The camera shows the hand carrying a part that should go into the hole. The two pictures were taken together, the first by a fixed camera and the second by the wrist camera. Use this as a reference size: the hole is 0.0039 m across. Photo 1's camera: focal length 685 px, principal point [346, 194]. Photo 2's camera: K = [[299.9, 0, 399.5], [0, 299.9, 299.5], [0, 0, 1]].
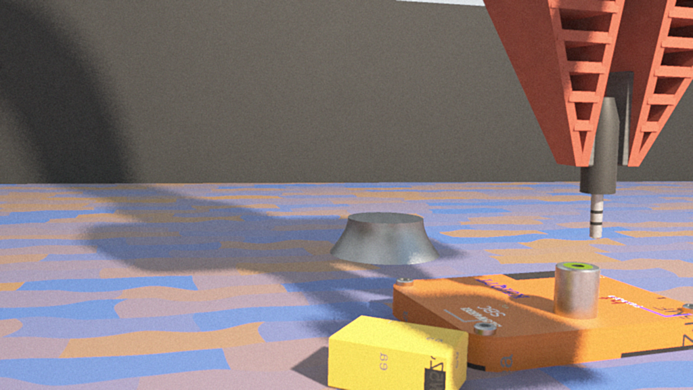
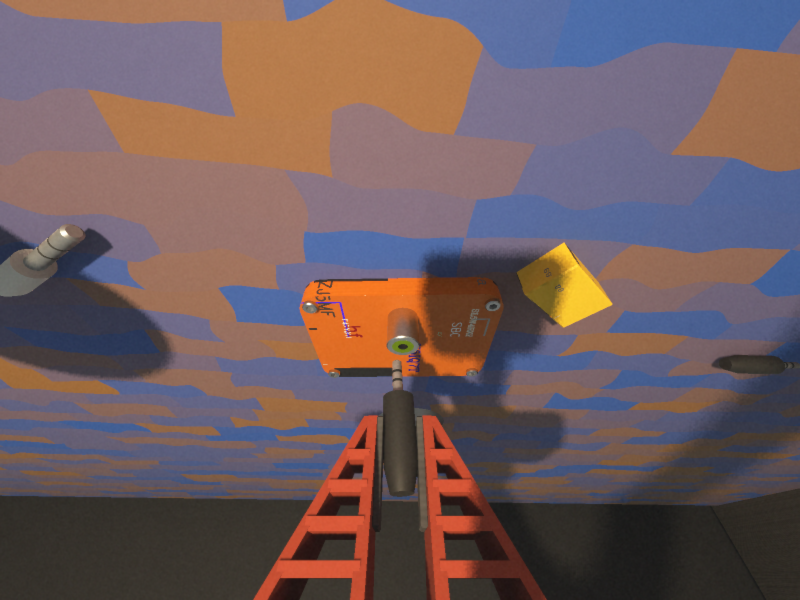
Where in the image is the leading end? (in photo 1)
[595, 238]
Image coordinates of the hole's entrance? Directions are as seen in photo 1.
[577, 265]
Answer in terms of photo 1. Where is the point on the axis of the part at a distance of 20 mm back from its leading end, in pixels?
[598, 172]
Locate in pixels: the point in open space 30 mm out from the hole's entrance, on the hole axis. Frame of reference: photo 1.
[584, 168]
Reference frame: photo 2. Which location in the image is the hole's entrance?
[402, 346]
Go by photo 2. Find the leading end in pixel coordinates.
[396, 361]
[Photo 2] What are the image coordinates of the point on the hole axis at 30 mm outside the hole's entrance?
[403, 422]
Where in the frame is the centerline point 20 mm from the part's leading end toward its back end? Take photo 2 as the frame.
[398, 414]
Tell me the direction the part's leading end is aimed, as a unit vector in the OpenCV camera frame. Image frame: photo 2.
[-0.04, -0.71, 0.70]
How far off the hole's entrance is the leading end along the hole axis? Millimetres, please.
9.4 mm
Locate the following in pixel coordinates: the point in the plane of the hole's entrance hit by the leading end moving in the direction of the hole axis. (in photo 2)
[396, 340]
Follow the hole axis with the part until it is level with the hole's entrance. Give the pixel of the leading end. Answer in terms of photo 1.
[593, 268]
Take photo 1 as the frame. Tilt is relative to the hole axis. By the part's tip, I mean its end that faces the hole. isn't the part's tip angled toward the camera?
no
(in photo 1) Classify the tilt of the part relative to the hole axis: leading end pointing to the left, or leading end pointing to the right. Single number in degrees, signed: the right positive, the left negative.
1
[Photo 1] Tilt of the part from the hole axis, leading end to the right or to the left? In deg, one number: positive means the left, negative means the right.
-1
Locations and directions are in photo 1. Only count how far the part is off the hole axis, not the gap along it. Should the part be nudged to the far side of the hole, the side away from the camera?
Yes
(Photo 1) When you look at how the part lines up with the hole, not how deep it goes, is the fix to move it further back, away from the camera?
Yes
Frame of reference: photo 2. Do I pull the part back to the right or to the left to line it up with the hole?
right
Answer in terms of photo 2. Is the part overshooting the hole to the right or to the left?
left
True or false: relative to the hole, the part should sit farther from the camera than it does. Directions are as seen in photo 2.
True
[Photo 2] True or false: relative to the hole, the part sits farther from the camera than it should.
False
